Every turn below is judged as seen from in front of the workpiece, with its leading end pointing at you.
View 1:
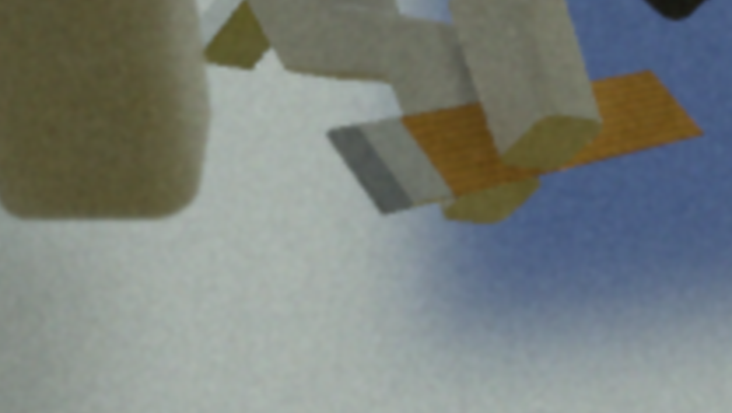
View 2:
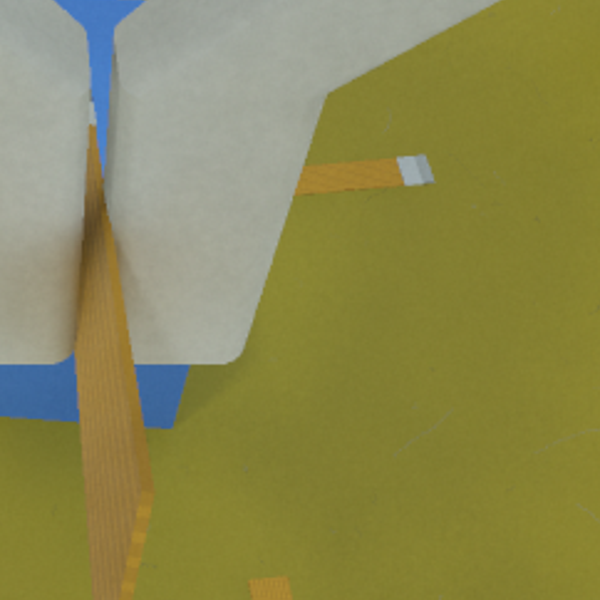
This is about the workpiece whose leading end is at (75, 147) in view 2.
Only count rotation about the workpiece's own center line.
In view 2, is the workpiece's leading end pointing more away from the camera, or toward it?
Away

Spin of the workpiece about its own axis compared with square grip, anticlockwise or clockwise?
Anticlockwise

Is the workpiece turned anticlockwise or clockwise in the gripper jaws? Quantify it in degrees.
Anticlockwise, 7°
